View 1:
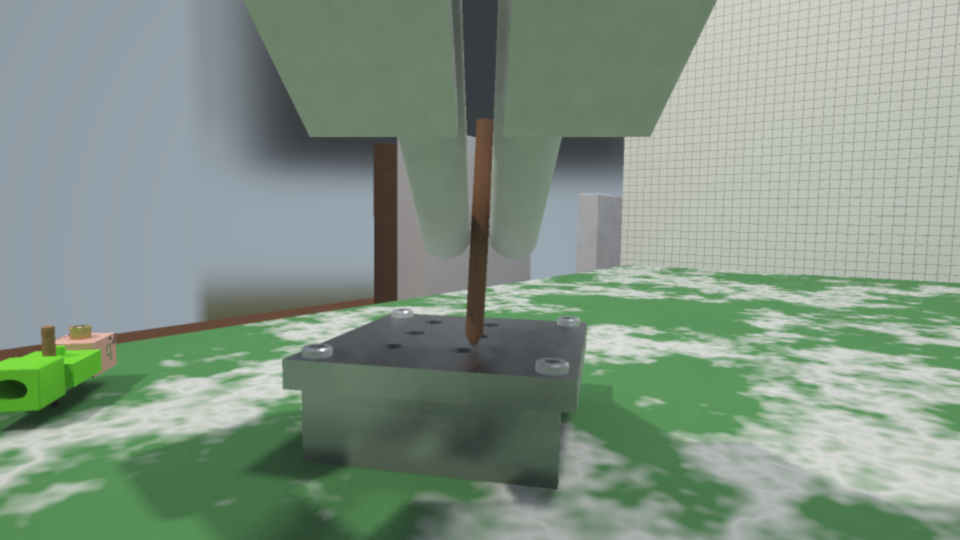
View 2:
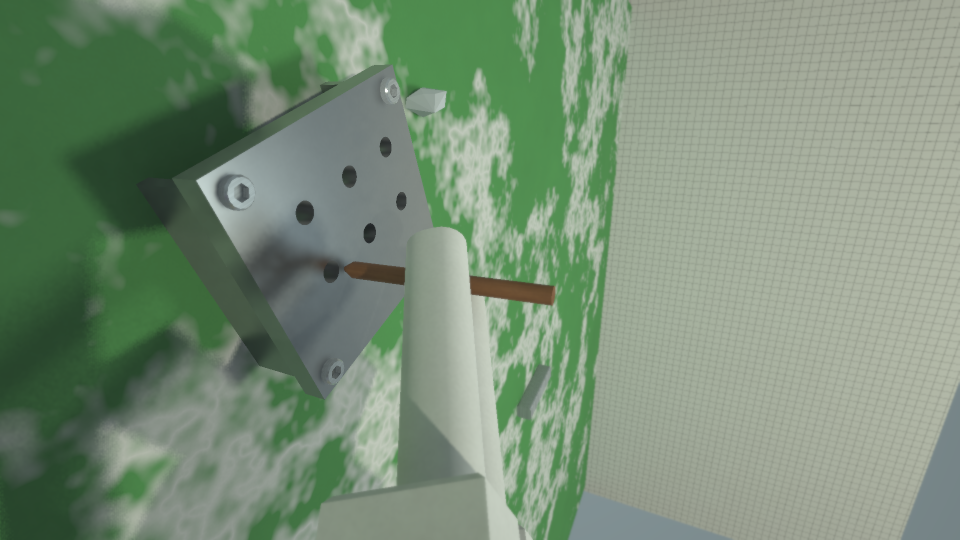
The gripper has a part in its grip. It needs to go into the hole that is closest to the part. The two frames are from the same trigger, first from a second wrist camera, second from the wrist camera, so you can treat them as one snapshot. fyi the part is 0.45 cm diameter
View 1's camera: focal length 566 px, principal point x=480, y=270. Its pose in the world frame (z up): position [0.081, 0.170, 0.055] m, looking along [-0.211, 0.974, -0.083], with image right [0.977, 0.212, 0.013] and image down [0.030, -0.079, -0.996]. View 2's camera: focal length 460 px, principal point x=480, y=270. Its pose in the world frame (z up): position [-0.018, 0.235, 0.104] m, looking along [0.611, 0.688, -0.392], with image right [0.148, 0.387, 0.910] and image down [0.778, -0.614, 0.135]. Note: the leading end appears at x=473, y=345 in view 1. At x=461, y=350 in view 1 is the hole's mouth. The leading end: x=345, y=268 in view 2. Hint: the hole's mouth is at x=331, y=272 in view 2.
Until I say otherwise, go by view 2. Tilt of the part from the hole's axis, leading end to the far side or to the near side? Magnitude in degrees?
4° to the near side

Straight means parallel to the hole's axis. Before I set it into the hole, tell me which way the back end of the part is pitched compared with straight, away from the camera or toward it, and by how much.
Away from the camera by 4°

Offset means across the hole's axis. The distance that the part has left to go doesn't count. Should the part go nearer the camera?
Yes

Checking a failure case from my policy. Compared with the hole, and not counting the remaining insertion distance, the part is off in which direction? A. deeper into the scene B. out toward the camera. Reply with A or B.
A

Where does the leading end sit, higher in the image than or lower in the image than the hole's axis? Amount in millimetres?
1.5 mm higher

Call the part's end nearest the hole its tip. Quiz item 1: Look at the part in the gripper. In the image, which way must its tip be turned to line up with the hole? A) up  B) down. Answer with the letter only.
A
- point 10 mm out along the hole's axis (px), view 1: x=462, y=309
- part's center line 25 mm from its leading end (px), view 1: x=479, y=244
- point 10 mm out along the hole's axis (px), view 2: x=363, y=277
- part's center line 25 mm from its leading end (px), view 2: x=431, y=279
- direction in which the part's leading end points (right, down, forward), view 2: [-0.94, -0.11, 0.32]
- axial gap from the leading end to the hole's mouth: 0.6 mm
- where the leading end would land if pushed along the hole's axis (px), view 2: x=343, y=268
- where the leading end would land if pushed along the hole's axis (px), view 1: x=473, y=347

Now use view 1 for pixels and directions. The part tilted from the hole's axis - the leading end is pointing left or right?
left

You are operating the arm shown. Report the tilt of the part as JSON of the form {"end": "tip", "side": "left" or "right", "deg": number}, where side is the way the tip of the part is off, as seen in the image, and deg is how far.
{"end": "tip", "side": "left", "deg": 2}

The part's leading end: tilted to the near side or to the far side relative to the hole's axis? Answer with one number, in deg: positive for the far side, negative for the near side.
-4
